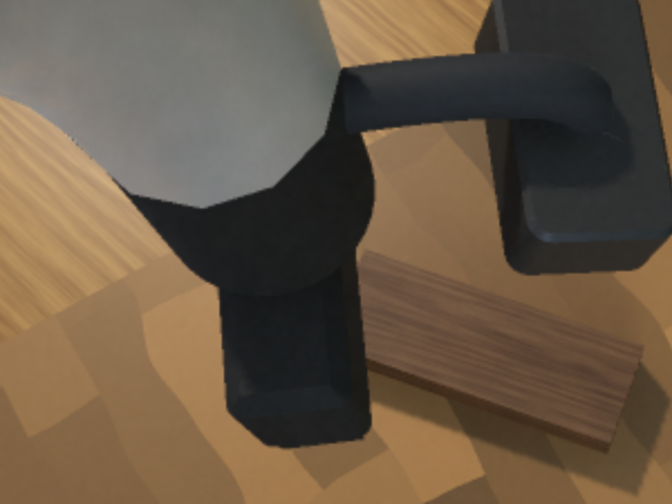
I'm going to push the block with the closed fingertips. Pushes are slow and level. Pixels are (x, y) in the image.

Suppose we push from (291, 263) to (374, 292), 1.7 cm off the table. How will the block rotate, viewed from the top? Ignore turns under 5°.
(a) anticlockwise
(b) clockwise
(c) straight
c
